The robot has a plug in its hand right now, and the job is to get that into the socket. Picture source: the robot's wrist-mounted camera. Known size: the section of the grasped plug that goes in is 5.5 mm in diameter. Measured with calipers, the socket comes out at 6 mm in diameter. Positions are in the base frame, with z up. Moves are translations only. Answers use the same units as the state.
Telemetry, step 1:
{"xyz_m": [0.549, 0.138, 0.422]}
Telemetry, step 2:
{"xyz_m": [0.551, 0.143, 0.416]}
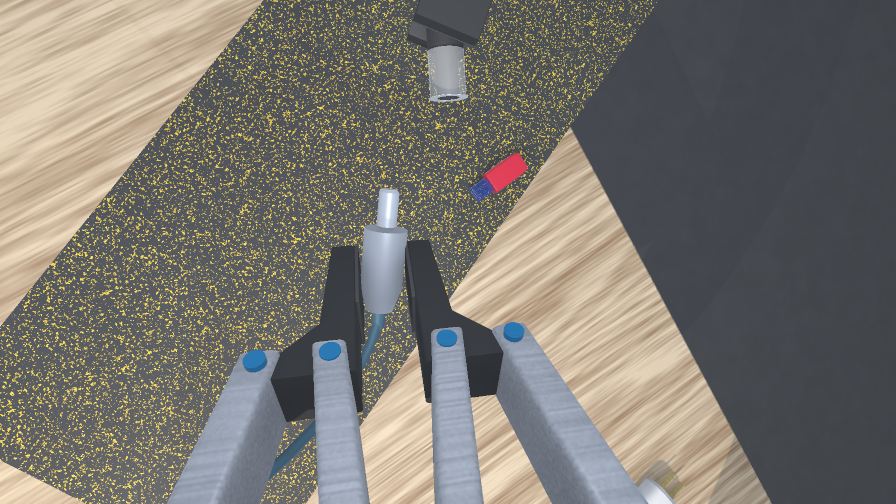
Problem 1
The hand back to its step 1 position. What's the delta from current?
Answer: [-0.002, -0.005, 0.006]

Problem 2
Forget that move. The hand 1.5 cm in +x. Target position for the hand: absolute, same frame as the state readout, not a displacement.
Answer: [0.566, 0.143, 0.416]
